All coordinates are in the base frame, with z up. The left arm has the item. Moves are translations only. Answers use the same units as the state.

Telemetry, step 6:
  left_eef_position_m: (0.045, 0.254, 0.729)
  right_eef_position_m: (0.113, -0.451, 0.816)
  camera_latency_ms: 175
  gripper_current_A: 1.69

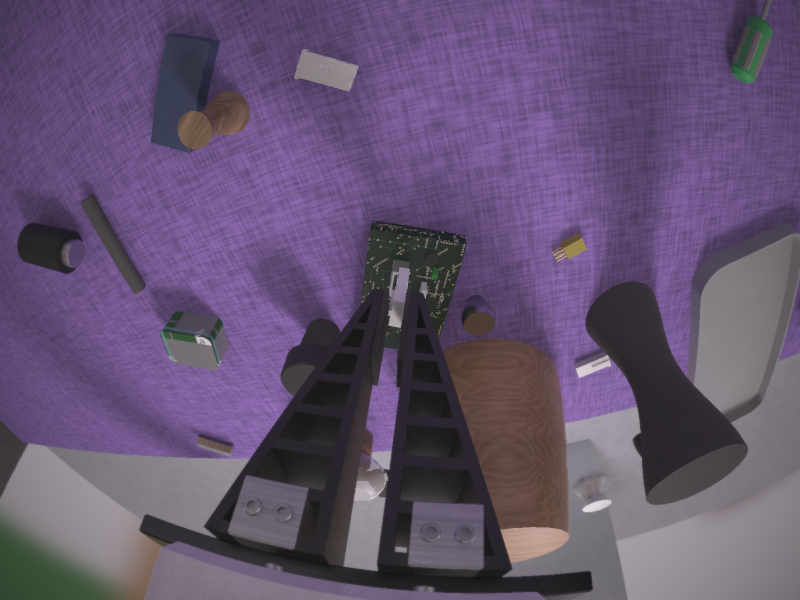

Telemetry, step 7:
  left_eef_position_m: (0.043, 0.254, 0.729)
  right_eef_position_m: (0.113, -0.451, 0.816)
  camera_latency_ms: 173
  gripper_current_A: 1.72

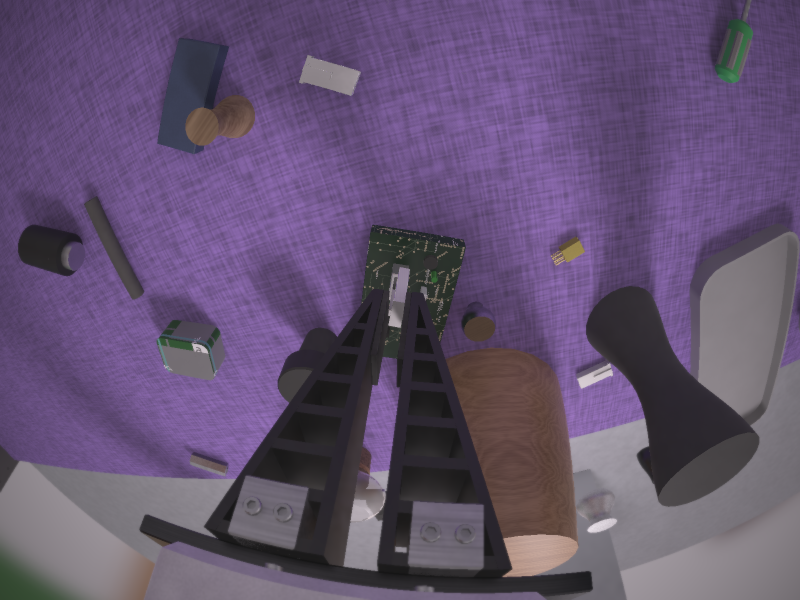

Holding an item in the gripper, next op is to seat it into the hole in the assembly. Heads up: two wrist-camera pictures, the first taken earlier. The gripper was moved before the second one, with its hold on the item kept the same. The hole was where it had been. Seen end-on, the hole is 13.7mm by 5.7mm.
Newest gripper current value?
1.72 A

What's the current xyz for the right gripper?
(0.113, -0.451, 0.816)
